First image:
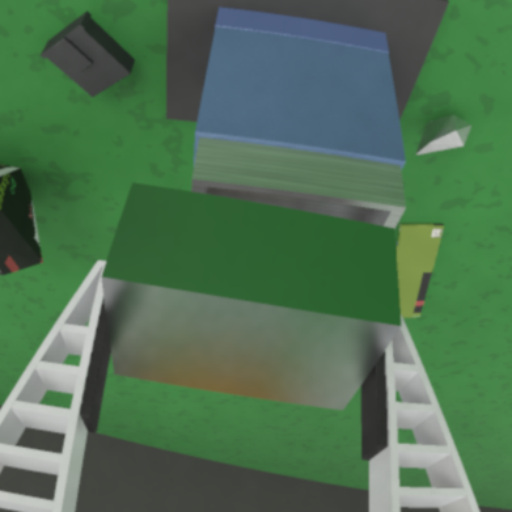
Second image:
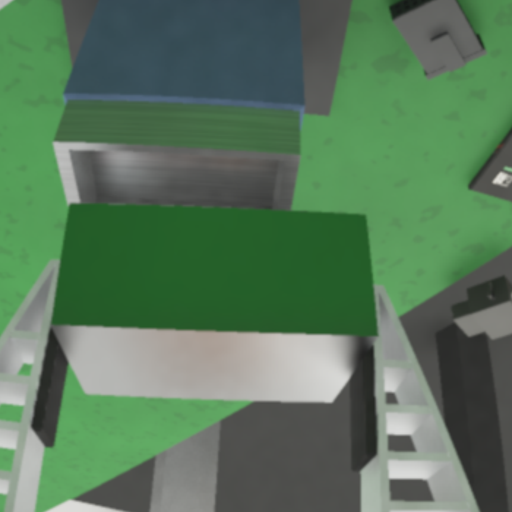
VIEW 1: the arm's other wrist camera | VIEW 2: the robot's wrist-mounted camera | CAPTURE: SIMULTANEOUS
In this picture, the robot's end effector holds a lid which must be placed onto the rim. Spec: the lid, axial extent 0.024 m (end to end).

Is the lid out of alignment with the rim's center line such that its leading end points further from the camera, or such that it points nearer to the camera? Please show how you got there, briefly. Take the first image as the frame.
If it were straight, the lid would be seen about 57° from end-on
It's seen about 51° from end-on
Its rear end leans 57 - 51 = 6° nearer to the camera, so its leading end points further from the camera
=> further
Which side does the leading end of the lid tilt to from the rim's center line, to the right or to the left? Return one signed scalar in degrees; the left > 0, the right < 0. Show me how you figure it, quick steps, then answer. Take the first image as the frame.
Leading end at [251, 260]
20 mm back along its center line: [242, 339]
If it were straight, that would be at [245, 344]
The difference has a component of 3.4 px to the left
At about 5.0 px/mm, that's 3.4 / 5.0 = 0.7 mm
Its rear end leans asin(0.7 / 20) = 2° that way, so its leading end points to the right
=> -2
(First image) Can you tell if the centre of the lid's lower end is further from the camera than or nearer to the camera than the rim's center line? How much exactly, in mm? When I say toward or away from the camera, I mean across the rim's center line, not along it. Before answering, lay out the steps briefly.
The first image: leading end at [251, 260], rim at [289, 234]
The second image: leading end at [214, 257], rim at [176, 201]
Let g be the gap along the axis, d the offset away from the first image's camera, and s the offset to the right in the first image
s ≈ -8.2 mm
In the first image it looks 6.1 mm out along the axis: 0.81 g + 0.58 d + 0.02 s = 6.1
In the second image it looks 10.1 mm out along the axis: 0.76 g - 0.63 d + 0.15 s = 10.1
Solving: g = 11.1 mm, d = -4.6 mm
=> nearer, 4.6 mm
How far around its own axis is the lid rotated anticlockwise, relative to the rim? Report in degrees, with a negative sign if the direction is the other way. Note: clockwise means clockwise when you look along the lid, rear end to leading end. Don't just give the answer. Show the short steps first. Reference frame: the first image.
Across its leading end, its midline runs from [134, 241] to [366, 280]
Matched to the rim, that would run from [134, 243] to [367, 279]
So it's rolled about 1° clockwise
=> -1
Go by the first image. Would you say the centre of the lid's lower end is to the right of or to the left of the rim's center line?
left
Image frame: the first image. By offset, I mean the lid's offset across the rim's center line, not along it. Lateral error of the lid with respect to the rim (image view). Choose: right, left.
Left
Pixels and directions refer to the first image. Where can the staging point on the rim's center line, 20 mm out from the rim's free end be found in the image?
[286, 309]
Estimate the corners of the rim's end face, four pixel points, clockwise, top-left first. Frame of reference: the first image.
[191, 179], [405, 207], [366, 279], [188, 258]
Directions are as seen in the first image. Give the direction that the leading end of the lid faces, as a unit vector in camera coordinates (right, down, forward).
[0.10, -0.81, 0.58]
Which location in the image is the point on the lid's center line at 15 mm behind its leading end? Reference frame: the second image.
[213, 327]
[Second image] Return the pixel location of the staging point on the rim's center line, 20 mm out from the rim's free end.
[165, 282]
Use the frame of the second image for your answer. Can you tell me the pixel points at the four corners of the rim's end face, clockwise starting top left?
[52, 142], [300, 155], [283, 253], [77, 240]
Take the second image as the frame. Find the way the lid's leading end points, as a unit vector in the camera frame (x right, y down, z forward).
[0.02, -0.90, 0.44]
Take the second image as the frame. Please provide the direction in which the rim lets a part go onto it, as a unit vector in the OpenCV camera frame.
[0.06, -0.84, 0.54]
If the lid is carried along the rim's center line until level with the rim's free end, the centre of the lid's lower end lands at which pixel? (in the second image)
[218, 215]
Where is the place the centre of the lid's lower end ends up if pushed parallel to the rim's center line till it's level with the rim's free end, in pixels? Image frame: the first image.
[254, 220]
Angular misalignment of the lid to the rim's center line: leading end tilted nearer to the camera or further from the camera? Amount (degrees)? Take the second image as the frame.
nearer, 6 degrees
